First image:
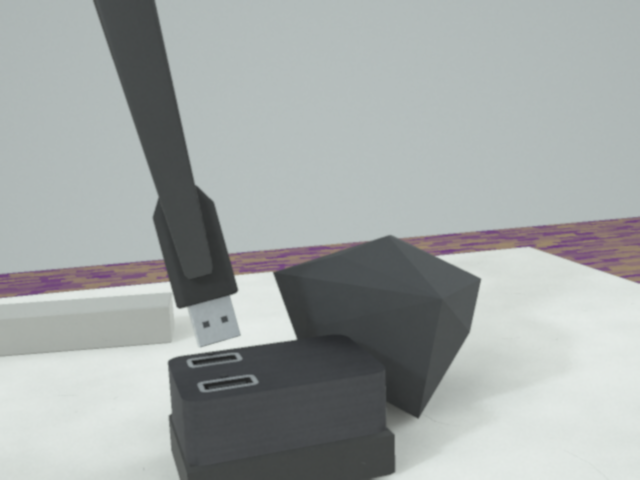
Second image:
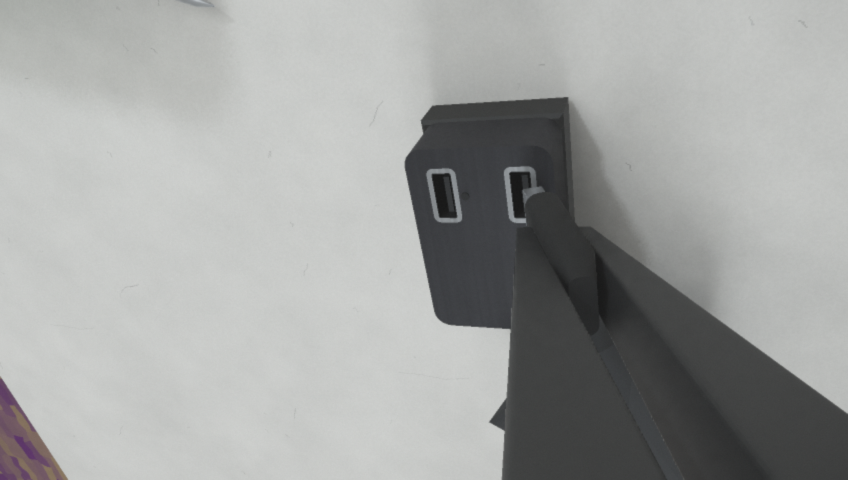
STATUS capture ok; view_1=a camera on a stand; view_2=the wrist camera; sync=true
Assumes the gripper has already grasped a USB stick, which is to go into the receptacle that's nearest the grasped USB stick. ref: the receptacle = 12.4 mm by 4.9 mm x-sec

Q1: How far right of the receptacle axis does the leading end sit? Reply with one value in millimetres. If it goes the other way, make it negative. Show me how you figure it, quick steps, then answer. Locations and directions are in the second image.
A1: Leading end at (534, 212), receptacle at (521, 195)
Gap along the axis ≈ 3.8 mm
Pushed straight in, it lands at (537, 204)
Its miss has a component of 17.2 px right
Scale that way ≈ 4.35 px/mm
Offset = 17.2 / 4.35 = 4.0 mm
=> 4.0
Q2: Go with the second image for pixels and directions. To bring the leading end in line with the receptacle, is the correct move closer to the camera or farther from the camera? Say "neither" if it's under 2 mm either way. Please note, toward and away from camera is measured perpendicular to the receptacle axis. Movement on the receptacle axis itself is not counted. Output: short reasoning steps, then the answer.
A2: The second image: leading end at (534, 212), receptacle at (521, 195)
The first image: leading end at (219, 342), receptacle at (214, 360)
Let g be the gap along the axis, d the offset away from the second image's camera, and s the offset to the right in the second image
s ≈ 4.0 mm
In the second image it looks 2.7 mm out along the axis: 0.5 g + 0.86 d - 0.02 s = 2.7
In the first image it looks 4.8 mm out along the axis: 0.94 g - 0.07 d + 0.32 s = 4.8
Solving: g = 3.8 mm, d = 1.0 mm
=> neither
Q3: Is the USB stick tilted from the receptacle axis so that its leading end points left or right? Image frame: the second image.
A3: Left
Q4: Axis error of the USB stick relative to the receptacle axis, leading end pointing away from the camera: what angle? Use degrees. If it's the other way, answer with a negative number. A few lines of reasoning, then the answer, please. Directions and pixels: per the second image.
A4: Leading end at (534, 212)
30 mm back along its center line: (563, 268)
If it were straight, that would be at (510, 291)
The difference has a component of 32.5 px closer to the camera
At about 4.29 px/mm, that's 32.5 / 4.29 = 7.6 mm
Its back end leans asin(7.6 / 30) = 15° that way, so its leading end points farther from the camera
=> 15
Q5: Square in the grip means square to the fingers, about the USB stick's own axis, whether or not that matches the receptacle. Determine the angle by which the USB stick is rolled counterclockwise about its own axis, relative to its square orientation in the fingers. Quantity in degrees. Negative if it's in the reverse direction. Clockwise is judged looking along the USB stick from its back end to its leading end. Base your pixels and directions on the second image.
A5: 9
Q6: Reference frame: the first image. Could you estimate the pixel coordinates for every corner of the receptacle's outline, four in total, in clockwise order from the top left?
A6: (190, 360), (234, 354), (238, 359), (193, 366)
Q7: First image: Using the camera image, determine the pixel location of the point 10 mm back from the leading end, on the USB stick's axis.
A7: (210, 307)
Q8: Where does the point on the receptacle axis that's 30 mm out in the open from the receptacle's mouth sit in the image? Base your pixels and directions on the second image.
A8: (495, 269)
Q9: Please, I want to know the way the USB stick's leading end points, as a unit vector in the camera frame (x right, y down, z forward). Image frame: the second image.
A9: [-0.01, -0.38, 0.92]
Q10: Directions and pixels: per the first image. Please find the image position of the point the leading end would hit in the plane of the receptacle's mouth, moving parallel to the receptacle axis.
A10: (220, 355)
